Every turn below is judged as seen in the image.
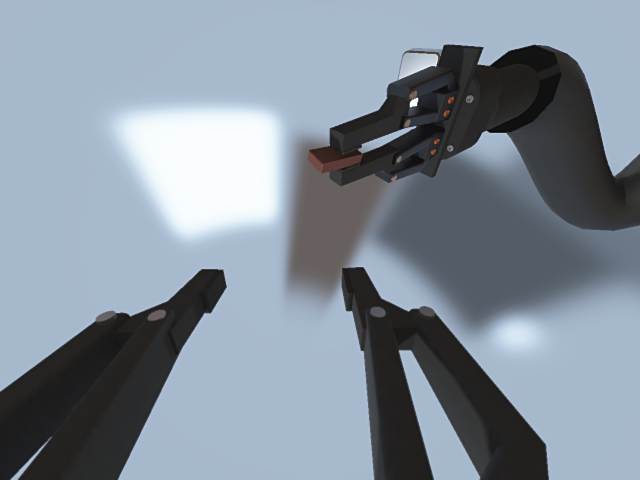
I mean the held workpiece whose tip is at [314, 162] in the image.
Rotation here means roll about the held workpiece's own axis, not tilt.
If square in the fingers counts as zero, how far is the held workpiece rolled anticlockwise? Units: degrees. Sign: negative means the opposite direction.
-11.8
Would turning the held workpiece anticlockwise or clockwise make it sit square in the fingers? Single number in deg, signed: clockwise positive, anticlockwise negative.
-11.8
